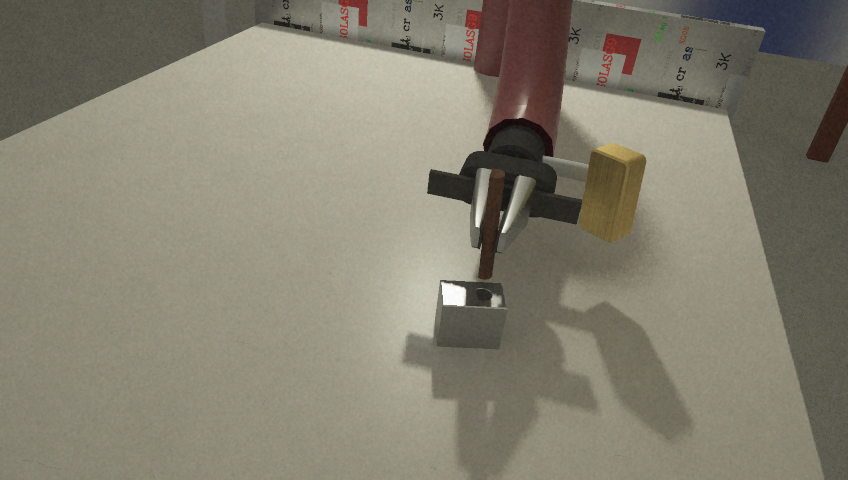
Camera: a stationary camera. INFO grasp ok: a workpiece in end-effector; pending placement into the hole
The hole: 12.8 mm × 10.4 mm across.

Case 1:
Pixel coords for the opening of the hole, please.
(482, 294)
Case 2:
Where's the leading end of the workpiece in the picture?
(483, 274)
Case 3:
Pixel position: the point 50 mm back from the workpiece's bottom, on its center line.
(491, 213)
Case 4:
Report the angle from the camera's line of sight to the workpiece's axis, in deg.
51°
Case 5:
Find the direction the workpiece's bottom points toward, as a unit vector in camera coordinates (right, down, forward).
[-0.04, 0.80, 0.59]
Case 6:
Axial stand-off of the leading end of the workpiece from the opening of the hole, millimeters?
6.8 mm
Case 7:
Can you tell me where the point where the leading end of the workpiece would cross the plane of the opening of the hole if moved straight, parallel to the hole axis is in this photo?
(482, 282)
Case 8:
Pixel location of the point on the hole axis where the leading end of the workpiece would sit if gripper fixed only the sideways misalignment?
(484, 286)
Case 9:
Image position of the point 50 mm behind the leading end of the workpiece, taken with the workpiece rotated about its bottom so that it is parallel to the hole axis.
(495, 211)
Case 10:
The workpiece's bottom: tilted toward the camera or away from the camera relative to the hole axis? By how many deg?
Away, 4°
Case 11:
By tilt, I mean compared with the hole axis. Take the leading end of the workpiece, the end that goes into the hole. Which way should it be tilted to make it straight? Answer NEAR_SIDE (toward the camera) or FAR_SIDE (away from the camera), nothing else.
NEAR_SIDE
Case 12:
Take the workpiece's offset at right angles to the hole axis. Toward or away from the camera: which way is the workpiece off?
Away from the camera
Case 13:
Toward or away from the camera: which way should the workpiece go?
Toward the camera
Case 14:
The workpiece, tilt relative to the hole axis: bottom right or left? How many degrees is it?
Right, 3°
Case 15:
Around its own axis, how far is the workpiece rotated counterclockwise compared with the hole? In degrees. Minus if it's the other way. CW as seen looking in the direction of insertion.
-16
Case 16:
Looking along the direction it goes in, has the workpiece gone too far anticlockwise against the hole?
No
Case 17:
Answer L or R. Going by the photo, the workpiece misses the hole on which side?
L
